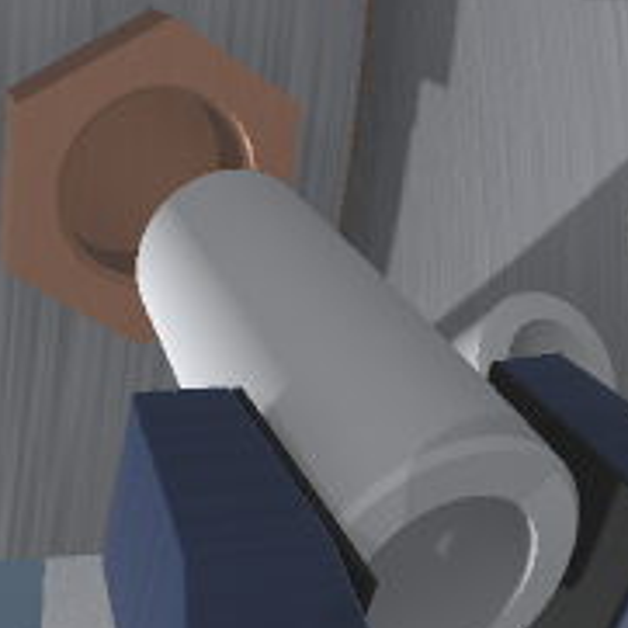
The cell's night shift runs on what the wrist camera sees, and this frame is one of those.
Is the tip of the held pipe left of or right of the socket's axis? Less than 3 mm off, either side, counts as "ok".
ok

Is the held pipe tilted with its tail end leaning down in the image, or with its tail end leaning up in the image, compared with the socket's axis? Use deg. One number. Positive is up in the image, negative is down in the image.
0.5

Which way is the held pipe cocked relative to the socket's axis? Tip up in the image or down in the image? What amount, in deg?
down, 0.5 degrees

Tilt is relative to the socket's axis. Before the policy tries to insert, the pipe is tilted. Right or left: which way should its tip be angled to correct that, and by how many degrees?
Left, 6.9 degrees
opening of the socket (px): (158, 189)
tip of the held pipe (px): (228, 261)
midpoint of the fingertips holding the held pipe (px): (351, 461)
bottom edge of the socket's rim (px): (148, 280)
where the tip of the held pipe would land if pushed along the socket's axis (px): (158, 191)
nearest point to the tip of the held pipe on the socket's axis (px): (229, 259)
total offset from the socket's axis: 0.4 mm
